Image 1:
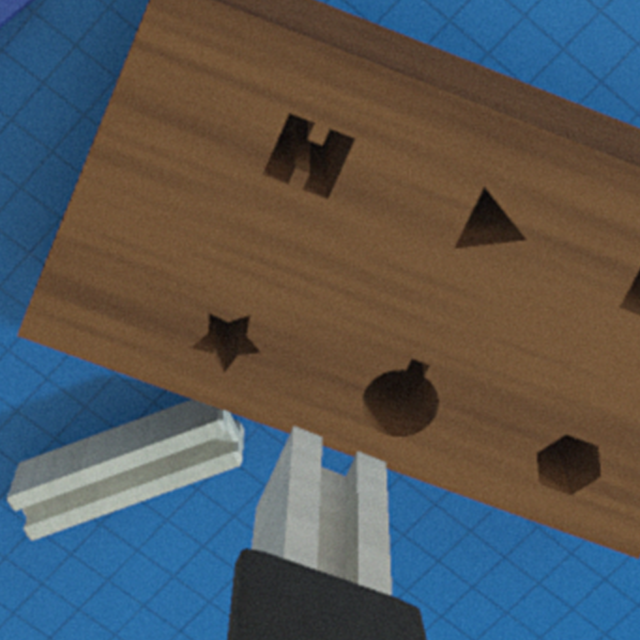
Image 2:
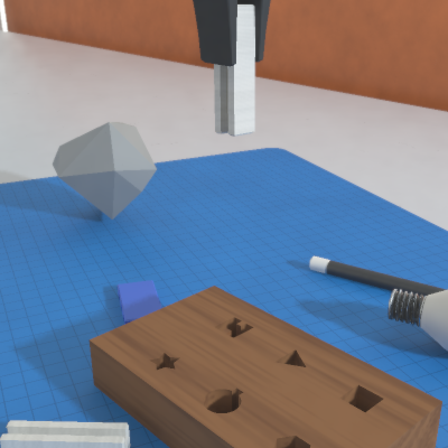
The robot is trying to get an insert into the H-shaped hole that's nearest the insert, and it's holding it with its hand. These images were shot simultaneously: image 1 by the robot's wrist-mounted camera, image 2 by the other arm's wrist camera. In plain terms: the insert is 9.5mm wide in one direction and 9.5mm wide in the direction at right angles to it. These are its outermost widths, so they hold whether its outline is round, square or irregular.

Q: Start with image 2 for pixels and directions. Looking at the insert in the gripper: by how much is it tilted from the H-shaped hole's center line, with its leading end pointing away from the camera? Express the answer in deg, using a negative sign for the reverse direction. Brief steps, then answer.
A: If it were straight, the insert would be seen about 76° from end-on
It's seen about 80° from end-on
Its back end leans 80 - 76 = 4° further from the camera, so its leading end points nearer to the camera
Answer: -4

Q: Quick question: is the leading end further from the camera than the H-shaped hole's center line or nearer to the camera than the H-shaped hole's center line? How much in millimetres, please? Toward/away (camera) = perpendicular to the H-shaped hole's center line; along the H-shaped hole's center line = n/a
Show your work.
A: Image 2: leading end at (235, 133), H-shaped hole at (234, 327)
Image 1: leading end at (320, 481), H-shaped hole at (308, 156)
Let g be the gap along the axis, d the offset away from image 2's camera, and s the offset to the right in image 2
s ≈ 0.5 mm
In image 2 it looks 65.0 mm out along the axis: 0.85 g + 0.52 d = 65.0
In image 1 it looks 31.1 mm out along the axis: 0.4 g - 0.84 d - 0.36 s = 31.1
Solving: g = 76.9 mm, d = -0.6 mm
Answer: Nearer, 0.6 mm
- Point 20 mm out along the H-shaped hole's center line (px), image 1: (309, 215)
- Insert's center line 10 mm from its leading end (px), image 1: (318, 546)
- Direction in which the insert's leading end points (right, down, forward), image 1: [0.04, -0.21, 0.98]
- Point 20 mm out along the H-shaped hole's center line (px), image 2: (233, 281)
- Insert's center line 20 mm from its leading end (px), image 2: (234, 72)
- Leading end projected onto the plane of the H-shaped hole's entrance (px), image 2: (235, 328)
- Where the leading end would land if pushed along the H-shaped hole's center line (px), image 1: (313, 159)

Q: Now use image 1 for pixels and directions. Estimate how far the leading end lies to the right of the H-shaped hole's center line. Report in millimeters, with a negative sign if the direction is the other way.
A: 0.7
